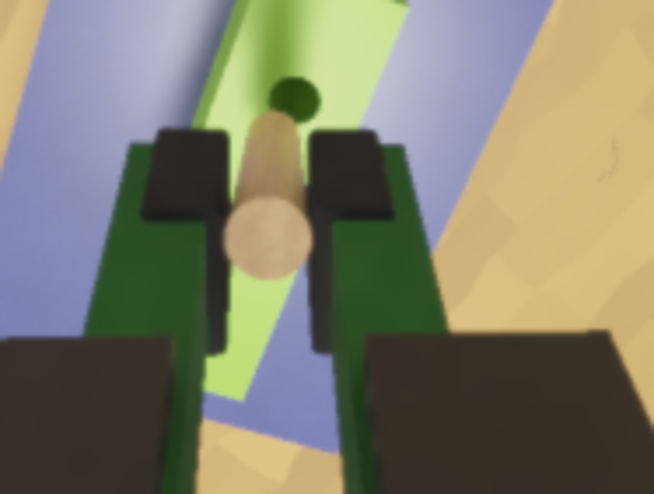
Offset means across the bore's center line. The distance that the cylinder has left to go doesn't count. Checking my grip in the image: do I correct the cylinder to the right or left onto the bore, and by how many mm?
Right, 3 mm
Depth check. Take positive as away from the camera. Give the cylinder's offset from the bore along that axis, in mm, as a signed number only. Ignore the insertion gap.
+3
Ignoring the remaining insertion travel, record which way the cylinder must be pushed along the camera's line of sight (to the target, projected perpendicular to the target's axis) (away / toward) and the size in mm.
Toward, 3 mm
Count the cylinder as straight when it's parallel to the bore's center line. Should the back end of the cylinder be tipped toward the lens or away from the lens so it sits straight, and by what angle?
Away from the lens, 18°
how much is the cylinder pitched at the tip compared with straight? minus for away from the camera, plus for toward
-18°
